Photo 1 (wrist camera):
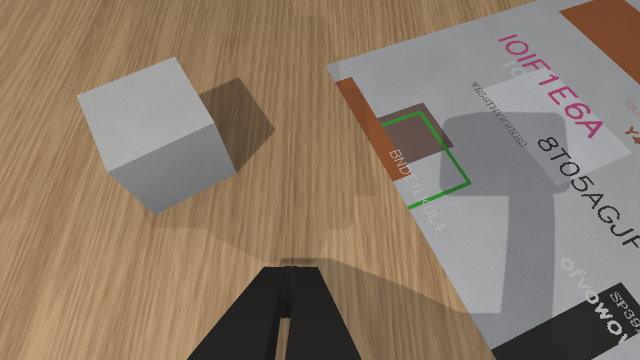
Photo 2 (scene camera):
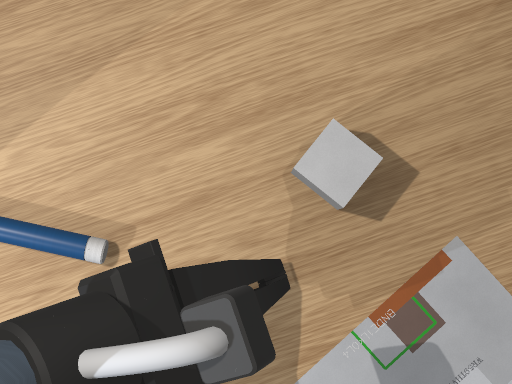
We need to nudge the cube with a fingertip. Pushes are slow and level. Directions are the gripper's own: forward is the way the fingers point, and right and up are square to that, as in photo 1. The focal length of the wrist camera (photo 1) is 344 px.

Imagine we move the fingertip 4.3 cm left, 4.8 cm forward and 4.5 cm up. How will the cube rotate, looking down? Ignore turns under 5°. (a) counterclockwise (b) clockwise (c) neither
a
